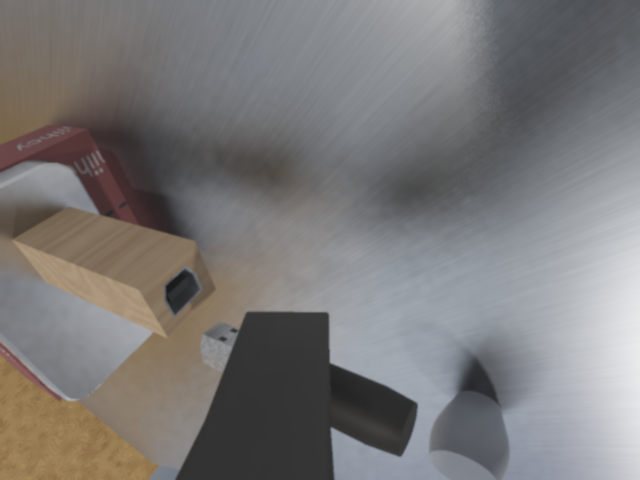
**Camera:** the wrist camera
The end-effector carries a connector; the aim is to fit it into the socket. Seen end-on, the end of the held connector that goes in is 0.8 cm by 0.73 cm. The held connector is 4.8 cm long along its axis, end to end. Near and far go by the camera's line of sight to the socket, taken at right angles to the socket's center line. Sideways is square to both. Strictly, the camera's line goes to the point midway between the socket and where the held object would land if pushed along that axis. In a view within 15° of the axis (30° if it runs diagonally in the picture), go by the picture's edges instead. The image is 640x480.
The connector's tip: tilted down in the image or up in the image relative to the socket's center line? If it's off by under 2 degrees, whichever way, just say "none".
none

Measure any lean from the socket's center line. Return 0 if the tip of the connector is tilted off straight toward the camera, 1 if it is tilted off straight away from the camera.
1

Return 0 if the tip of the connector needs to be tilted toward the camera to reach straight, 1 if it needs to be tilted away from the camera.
0

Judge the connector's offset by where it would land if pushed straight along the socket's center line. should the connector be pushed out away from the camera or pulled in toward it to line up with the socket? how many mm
pulled in toward the camera, 10.1 mm

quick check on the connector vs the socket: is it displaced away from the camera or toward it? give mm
away from the camera, 10.1 mm

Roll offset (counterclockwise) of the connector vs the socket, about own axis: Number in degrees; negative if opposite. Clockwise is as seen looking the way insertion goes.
-16.2

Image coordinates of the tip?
(212, 339)

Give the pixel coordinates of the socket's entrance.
(181, 289)

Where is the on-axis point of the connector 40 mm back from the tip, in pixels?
(366, 409)

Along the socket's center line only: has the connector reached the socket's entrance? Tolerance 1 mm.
No

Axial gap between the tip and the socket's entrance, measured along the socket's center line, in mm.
6.2 mm

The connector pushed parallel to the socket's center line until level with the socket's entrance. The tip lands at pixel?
(194, 331)

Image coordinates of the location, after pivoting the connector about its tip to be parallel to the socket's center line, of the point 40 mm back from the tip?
(369, 407)

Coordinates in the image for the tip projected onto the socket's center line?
(201, 296)
